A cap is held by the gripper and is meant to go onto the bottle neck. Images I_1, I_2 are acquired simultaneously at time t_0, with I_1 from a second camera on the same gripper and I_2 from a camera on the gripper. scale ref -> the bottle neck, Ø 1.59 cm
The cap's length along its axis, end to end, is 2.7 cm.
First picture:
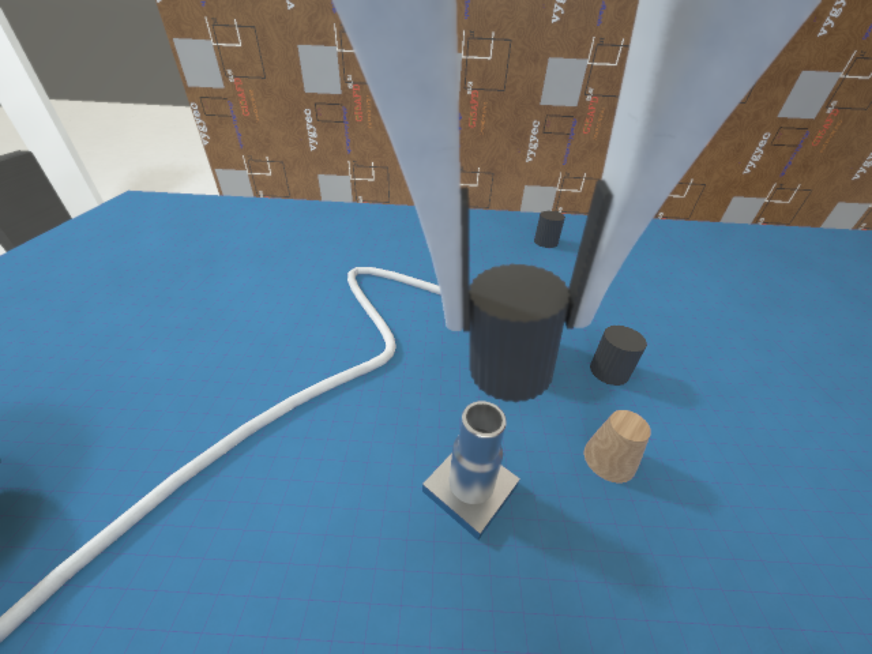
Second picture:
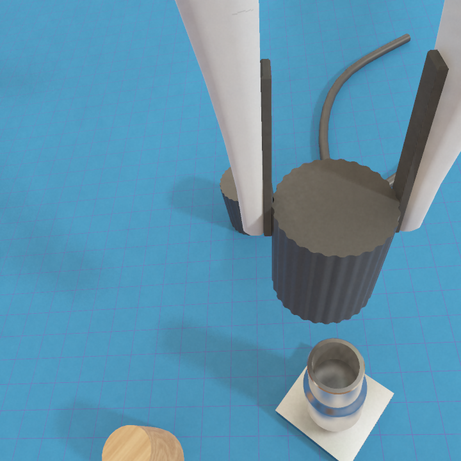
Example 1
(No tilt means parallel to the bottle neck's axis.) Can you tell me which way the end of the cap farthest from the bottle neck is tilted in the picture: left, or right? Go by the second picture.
Right
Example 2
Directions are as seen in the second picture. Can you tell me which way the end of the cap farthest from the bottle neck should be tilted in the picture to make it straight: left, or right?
Left
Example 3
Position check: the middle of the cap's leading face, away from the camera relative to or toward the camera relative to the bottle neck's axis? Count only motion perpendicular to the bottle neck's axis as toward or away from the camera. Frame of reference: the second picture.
Away
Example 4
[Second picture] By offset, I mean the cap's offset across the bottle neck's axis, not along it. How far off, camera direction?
9.2 mm too far from the camera.
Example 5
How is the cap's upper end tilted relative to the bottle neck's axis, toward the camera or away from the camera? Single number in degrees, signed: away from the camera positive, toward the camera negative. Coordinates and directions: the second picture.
3
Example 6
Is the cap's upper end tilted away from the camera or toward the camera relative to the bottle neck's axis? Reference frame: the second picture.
Away
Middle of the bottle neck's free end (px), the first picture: (484, 418)
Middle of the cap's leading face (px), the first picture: (510, 369)
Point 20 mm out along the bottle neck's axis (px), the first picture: (491, 379)
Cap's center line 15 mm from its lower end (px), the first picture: (514, 328)
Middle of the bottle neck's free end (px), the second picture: (335, 364)
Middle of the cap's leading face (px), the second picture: (321, 277)
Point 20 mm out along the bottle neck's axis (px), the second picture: (336, 340)
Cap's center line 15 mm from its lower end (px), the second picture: (328, 241)
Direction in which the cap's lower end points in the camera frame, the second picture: [0.07, 0.58, 0.81]
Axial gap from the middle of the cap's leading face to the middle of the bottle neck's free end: 34.8 mm
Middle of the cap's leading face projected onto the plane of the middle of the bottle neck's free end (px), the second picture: (323, 332)
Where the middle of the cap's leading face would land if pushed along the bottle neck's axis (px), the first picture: (493, 441)
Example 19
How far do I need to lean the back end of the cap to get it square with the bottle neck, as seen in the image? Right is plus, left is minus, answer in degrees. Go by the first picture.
5°
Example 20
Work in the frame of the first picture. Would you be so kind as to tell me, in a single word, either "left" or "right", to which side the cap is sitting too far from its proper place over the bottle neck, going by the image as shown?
right
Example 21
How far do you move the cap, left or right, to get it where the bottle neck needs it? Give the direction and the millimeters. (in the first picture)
4.8 mm left
